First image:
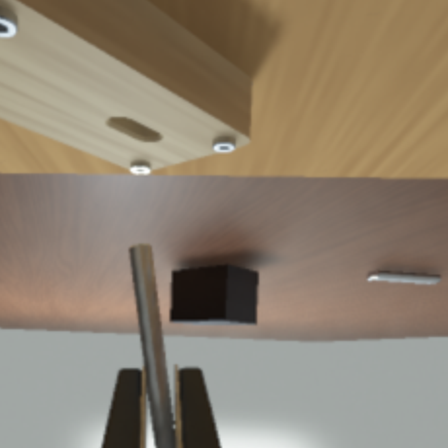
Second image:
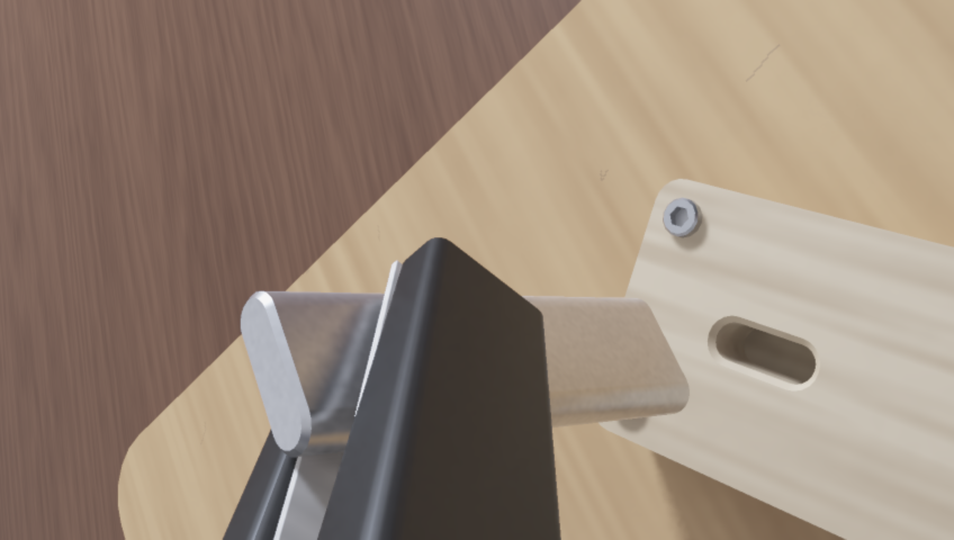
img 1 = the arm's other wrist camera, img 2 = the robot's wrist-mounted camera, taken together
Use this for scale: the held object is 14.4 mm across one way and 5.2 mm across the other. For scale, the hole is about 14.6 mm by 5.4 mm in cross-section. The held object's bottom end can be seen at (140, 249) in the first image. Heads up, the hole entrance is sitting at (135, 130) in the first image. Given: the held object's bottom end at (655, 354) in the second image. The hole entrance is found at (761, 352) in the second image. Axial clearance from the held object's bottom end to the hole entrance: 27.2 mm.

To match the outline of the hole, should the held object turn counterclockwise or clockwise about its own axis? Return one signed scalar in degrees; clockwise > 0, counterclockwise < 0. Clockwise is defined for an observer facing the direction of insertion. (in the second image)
-41

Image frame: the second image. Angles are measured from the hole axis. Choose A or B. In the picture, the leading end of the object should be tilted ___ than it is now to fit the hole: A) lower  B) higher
A

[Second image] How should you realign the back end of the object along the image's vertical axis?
Tilt it up

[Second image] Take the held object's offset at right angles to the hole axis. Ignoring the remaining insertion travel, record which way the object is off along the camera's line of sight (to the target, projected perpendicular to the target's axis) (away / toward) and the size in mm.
Away, 1 mm

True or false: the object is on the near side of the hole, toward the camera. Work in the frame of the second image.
False

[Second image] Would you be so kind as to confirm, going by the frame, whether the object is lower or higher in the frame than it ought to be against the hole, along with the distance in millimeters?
Lower, 2 mm

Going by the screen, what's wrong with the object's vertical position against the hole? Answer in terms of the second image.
It's low

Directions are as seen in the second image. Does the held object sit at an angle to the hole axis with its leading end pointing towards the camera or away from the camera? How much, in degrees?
Towards, 7°

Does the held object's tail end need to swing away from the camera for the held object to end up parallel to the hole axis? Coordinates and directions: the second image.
No

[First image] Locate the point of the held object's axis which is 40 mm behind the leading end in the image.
(162, 418)

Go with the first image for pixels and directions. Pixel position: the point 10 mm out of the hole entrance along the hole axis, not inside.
(133, 174)

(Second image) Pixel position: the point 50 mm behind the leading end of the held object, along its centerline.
(284, 371)

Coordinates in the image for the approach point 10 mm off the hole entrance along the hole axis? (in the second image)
(730, 347)

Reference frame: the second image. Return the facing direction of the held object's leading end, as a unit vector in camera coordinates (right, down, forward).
[0.72, 0.03, 0.69]

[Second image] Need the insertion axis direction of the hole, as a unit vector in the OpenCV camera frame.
[0.62, 0.12, 0.78]

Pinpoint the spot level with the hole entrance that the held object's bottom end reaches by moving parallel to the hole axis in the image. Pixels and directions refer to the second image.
(751, 366)

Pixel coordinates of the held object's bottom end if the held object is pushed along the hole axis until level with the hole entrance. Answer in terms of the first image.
(144, 128)

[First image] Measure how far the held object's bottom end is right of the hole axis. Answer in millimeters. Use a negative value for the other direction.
2

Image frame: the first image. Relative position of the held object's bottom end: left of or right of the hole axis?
Right
